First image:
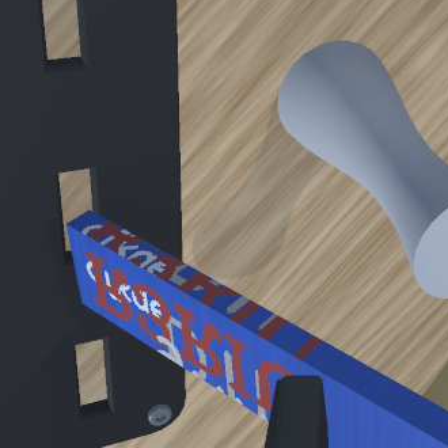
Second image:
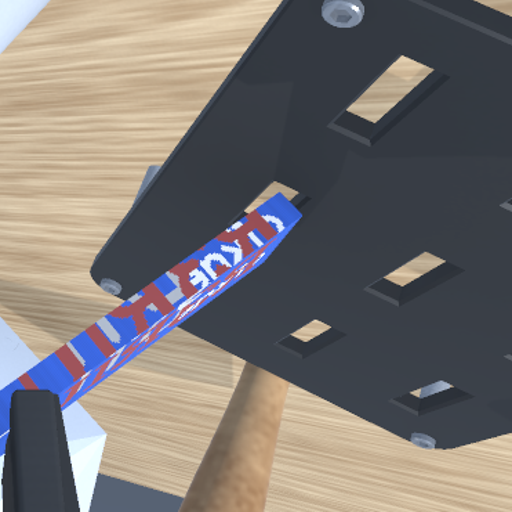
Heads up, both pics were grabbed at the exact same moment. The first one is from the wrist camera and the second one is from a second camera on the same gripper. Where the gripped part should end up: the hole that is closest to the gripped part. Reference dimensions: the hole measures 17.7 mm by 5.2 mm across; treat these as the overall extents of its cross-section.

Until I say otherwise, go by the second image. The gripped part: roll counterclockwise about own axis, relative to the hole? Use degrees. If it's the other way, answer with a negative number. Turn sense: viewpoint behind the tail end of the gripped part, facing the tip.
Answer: 5
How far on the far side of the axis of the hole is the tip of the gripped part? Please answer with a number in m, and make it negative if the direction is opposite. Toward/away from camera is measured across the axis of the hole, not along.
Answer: -0.0045
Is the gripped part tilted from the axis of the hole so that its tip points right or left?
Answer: Right
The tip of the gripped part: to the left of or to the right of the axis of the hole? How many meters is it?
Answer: 0.0015 m right
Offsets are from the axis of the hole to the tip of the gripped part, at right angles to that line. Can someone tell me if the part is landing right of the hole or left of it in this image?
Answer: It's landing right of it.
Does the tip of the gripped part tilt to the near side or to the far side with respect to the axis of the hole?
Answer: Far side
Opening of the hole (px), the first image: [79, 217]
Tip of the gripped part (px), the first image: [85, 256]
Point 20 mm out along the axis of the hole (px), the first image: [103, 288]
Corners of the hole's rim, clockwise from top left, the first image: [59, 174], [92, 169], [99, 256], [67, 262]
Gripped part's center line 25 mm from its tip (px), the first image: [192, 321]
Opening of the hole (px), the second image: [267, 212]
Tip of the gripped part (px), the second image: [272, 227]
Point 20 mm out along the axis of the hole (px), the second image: [228, 321]
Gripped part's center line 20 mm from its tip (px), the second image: [175, 297]
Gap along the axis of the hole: 0.0049 m
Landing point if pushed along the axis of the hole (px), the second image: [281, 201]
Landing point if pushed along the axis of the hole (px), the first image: [79, 240]
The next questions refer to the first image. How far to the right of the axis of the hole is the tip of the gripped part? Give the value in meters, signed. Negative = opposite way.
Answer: -0.0011
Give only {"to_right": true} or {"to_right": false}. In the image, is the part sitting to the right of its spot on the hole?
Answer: {"to_right": false}
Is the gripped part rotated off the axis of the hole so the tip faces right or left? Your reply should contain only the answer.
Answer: Left
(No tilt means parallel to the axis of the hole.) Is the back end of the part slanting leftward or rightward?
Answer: It slants rightward.
